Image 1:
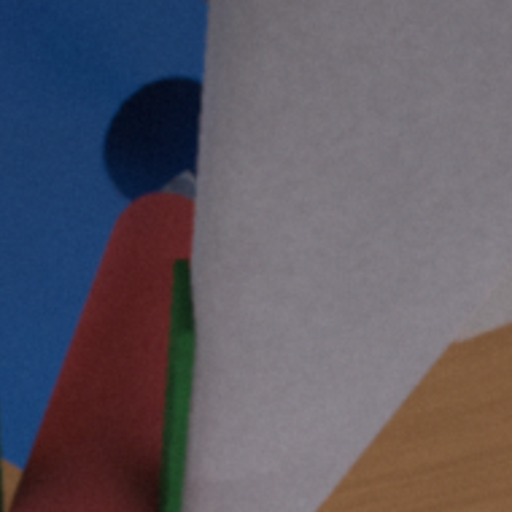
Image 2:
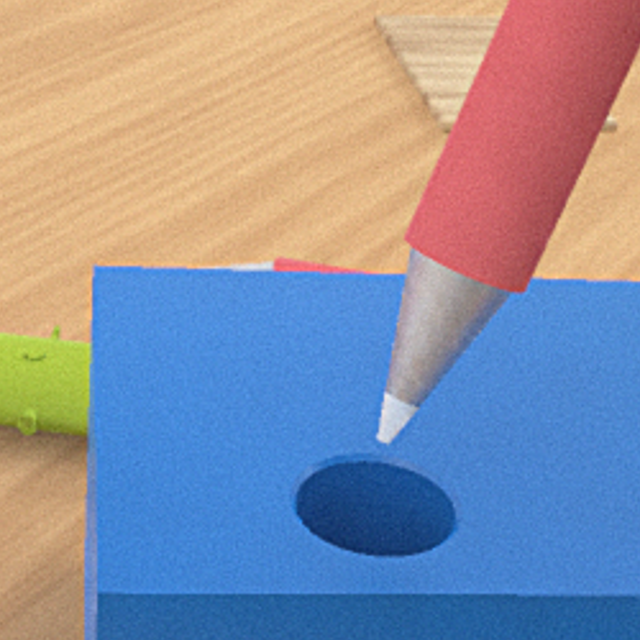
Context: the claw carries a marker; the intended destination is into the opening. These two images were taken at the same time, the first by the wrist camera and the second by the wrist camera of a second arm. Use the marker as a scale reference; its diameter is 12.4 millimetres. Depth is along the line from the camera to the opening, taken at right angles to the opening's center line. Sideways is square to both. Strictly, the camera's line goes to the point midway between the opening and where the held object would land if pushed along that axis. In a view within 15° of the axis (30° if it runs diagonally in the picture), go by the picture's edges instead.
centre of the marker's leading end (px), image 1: [187, 176]
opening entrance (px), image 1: [168, 147]
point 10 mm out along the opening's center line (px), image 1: [189, 186]
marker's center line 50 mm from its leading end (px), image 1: [119, 400]
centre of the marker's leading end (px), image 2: [383, 440]
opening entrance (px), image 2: [376, 503]
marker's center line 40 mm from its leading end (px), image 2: [562, 49]
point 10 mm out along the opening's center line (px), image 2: [388, 418]
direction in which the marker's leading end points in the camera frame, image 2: [-0.39, 0.88, 0.27]
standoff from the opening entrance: 7.6 mm
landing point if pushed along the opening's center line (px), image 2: [374, 504]
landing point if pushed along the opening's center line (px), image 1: [170, 146]
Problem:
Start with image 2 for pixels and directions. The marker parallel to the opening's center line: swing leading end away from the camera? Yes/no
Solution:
yes
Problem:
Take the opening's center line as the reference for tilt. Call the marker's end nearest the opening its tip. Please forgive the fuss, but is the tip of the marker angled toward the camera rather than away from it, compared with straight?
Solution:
Yes
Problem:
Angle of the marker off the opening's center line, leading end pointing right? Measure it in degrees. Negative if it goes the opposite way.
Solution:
-16
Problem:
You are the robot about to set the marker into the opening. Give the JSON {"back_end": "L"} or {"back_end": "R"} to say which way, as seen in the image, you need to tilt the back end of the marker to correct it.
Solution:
{"back_end": "L"}
